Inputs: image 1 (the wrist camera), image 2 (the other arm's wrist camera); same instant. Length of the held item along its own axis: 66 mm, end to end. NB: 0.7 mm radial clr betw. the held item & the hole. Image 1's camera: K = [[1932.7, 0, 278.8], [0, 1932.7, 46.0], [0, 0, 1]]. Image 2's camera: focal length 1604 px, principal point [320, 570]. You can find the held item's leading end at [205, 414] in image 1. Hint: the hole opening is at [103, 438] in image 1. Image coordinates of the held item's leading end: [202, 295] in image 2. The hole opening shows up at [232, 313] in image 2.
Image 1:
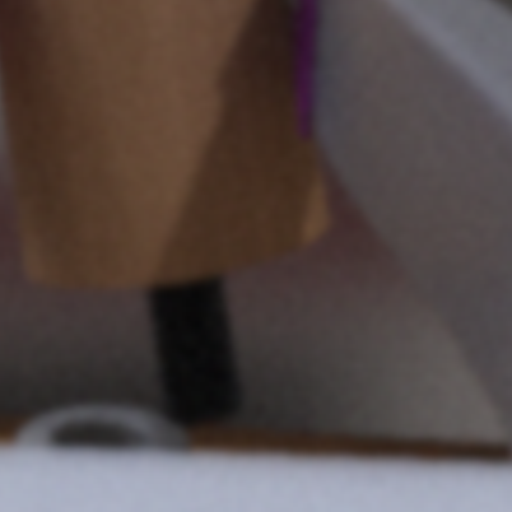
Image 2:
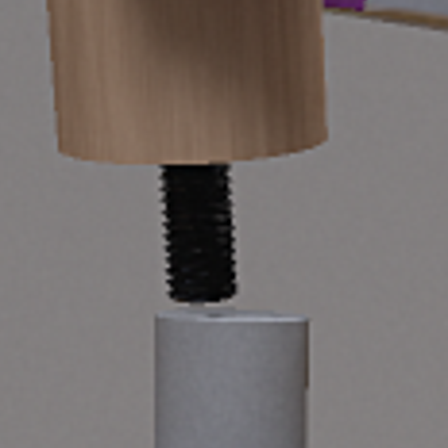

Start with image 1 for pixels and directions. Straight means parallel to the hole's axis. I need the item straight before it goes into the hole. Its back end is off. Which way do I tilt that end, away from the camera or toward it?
Toward the camera.
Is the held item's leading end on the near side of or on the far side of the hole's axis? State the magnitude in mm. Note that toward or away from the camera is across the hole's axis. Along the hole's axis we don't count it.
3.3 mm to the far side
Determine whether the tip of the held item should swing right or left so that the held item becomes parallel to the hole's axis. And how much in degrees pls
11° left
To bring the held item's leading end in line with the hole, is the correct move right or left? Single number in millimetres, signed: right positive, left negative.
-9.4
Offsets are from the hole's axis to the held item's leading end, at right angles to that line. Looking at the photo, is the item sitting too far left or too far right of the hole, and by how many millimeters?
Too far right, 9.4 mm
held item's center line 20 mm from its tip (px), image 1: [172, 209]
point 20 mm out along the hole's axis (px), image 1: [111, 231]
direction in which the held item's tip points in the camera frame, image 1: [0.15, 0.98, 0.13]
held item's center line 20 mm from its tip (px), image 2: [191, 109]
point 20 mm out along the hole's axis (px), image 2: [236, 116]
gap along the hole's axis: 1.3 mm
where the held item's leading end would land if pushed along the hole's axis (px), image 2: [202, 307]
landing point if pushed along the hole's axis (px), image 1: [204, 427]
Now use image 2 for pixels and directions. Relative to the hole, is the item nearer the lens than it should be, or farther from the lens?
Farther
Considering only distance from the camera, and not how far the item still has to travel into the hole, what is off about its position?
It is too far from the camera
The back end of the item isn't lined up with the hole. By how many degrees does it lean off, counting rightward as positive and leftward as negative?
-4°
